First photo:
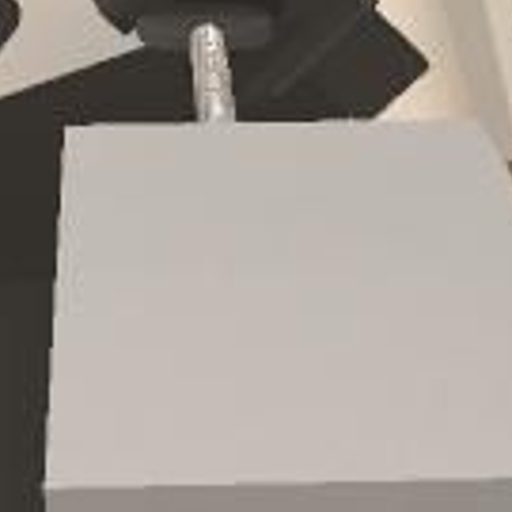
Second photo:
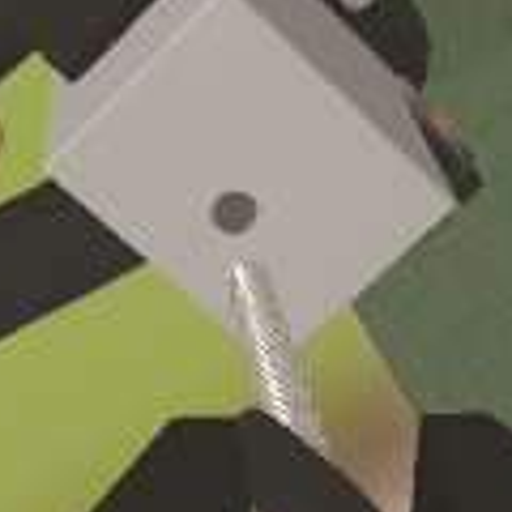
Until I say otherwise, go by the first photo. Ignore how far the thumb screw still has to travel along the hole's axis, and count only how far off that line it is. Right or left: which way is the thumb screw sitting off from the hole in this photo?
left
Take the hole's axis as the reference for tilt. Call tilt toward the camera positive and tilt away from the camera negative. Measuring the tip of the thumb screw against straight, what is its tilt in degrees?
+3°
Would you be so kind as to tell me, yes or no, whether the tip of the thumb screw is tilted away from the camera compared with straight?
No
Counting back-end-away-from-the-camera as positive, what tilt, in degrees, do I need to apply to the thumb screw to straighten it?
-3 degrees
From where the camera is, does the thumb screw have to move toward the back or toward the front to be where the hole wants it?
front
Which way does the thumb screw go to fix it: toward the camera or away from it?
Toward the camera, 1.5 mm.
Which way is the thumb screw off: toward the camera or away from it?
Away from the camera, 1.5 mm.
